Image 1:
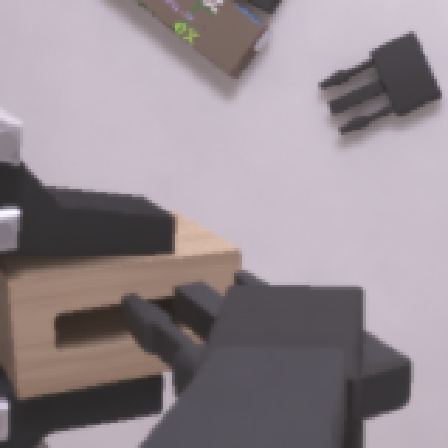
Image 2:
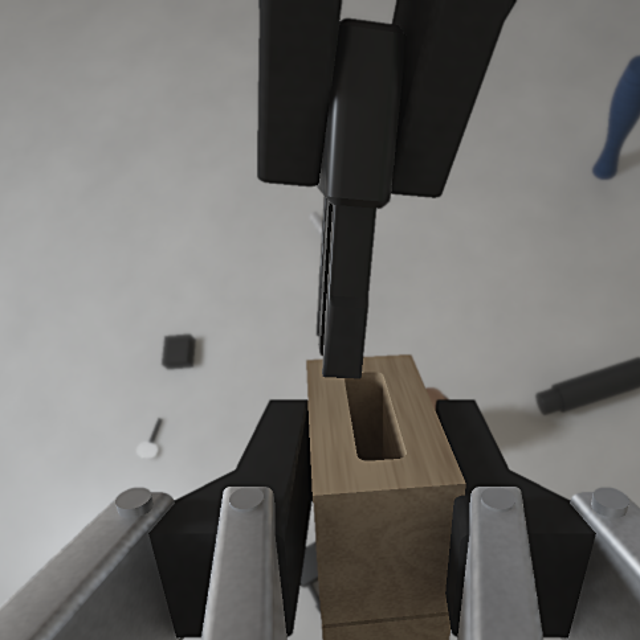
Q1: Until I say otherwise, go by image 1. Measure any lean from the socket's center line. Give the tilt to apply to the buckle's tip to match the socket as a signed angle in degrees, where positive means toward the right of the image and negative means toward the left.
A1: +6.8°
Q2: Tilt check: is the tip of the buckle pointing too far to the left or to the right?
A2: left
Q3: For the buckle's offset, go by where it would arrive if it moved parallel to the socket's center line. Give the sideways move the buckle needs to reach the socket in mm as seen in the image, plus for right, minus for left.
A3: -7.5 mm
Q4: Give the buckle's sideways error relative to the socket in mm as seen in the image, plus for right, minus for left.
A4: +7.5 mm
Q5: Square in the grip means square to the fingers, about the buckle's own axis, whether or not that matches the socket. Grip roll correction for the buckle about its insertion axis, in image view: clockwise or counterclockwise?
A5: counterclockwise
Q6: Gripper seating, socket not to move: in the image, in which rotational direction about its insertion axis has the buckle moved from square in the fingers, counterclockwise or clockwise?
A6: Clockwise
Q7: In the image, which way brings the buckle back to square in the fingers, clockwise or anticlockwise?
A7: anticlockwise
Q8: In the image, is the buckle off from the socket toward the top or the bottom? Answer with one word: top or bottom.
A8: top
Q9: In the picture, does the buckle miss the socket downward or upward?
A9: It misses upward in the picture.
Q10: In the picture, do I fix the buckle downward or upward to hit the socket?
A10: Fix it downward in the picture.
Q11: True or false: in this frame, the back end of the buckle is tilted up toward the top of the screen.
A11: False
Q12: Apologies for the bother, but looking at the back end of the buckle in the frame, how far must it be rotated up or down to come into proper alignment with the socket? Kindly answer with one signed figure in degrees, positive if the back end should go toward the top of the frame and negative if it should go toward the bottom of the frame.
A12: +6.2°
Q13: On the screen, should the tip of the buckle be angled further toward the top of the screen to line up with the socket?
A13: No
